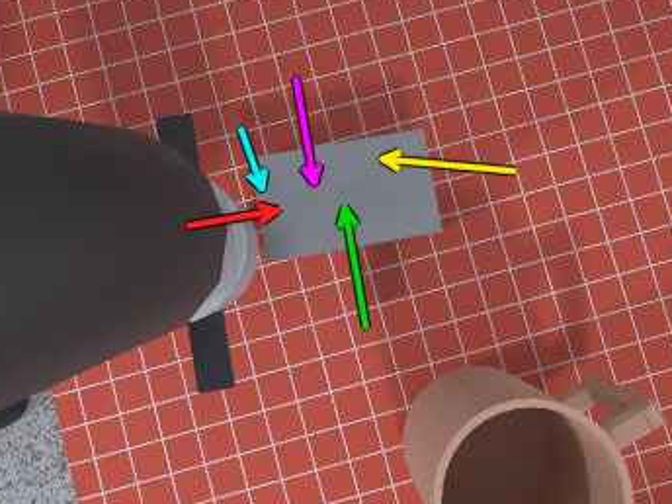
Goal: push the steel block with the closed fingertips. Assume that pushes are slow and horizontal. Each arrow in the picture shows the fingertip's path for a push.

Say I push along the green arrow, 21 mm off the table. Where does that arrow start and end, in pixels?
From (365, 326) to (345, 208)

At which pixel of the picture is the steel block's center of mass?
(344, 197)

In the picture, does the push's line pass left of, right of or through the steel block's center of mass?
Through it

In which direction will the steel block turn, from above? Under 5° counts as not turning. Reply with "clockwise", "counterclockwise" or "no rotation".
no rotation
